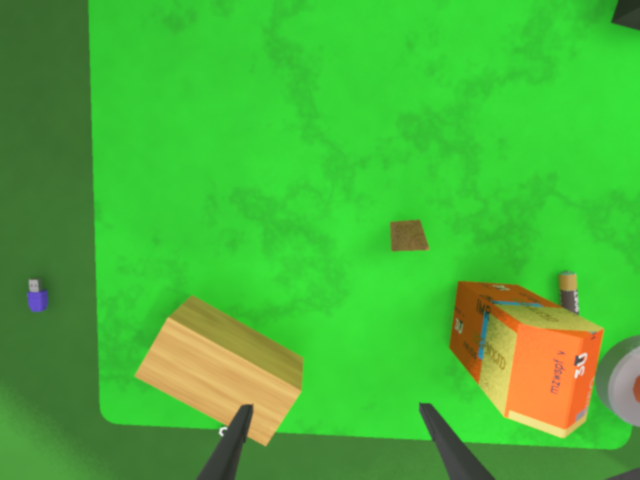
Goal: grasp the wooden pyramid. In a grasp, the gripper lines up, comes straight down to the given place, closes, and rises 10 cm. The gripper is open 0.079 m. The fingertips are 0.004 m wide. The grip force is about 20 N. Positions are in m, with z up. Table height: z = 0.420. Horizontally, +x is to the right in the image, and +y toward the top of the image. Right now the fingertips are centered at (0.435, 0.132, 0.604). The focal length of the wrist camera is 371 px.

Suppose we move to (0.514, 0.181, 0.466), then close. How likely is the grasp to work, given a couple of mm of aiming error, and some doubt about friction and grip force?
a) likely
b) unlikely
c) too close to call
c
